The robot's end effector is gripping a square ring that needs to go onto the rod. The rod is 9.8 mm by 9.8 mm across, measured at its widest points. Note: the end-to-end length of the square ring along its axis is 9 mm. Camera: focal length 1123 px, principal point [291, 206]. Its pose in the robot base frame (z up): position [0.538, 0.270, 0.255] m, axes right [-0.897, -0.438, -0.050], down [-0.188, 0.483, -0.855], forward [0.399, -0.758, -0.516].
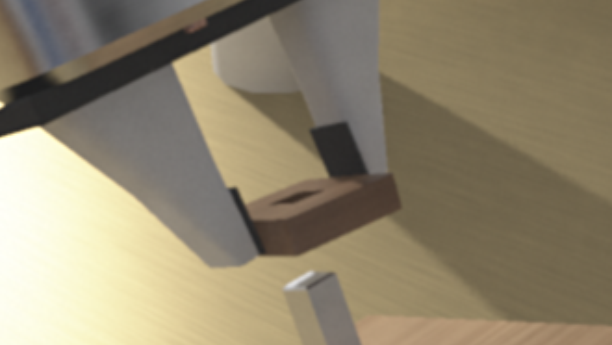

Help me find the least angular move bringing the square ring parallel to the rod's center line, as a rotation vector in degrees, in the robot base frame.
[-3, 2, 2]
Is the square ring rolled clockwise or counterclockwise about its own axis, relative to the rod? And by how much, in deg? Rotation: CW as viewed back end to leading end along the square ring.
0.6 degrees counterclockwise
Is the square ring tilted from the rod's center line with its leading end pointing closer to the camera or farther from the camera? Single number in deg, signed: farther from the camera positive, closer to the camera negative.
-1.5
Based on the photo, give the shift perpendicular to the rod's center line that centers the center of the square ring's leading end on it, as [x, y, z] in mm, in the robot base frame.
[4.6, -1.1, -2.2]
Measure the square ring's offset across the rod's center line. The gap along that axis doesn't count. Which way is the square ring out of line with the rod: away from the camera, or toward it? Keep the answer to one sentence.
It is out of line toward the camera.
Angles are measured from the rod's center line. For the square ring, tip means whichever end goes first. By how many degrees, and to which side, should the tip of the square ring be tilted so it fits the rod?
4.1° to the right
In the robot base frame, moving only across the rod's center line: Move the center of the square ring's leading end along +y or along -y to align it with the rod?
-y
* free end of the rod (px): [308, 279]
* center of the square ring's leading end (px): [306, 232]
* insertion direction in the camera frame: [0.33, 0.92, 0.19]
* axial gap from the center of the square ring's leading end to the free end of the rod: 11.8 mm
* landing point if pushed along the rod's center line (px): [323, 278]
